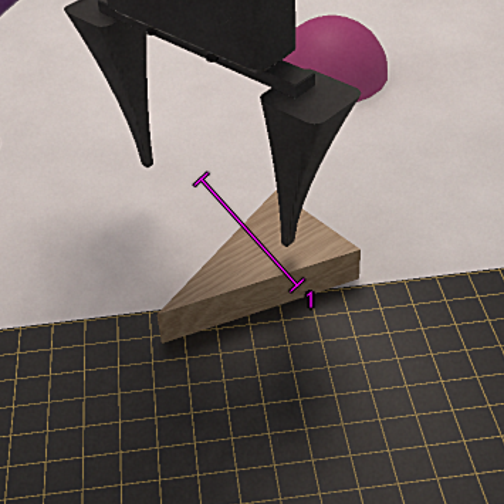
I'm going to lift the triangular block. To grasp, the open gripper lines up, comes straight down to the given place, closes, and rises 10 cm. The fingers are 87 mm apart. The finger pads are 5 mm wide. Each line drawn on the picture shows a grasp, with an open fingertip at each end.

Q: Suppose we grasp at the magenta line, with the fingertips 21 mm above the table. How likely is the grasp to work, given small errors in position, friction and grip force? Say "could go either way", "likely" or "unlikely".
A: unlikely
